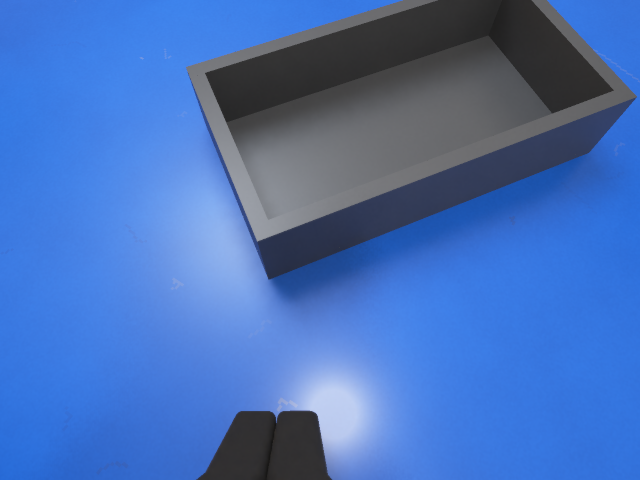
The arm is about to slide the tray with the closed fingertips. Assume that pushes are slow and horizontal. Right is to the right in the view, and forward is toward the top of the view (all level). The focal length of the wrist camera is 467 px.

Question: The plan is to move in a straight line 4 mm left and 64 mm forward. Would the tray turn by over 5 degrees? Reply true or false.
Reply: true
